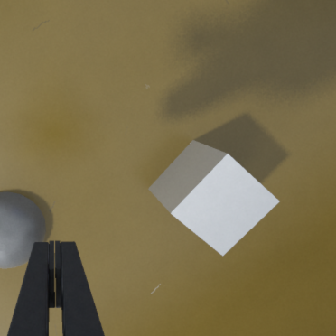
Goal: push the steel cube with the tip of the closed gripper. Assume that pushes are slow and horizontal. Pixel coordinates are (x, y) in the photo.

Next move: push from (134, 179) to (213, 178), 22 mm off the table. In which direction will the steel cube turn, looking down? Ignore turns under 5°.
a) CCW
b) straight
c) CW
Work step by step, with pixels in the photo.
In the photo, it goes mostly right.
The center of mass is at (207, 194).
The push's line passes above the center of mass.
Pushing right, above the center of mass, turns it clockwise.
Answer: c
